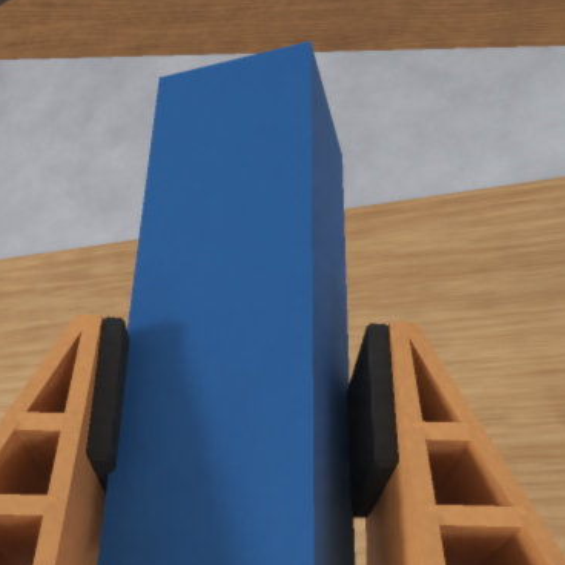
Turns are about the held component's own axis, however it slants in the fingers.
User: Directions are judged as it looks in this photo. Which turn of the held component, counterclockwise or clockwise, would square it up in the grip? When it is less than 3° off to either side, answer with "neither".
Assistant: clockwise
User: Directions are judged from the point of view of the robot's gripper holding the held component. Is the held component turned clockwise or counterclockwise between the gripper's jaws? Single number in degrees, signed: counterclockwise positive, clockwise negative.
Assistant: 18
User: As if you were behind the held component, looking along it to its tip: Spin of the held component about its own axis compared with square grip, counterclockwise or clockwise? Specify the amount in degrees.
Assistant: 18° counterclockwise
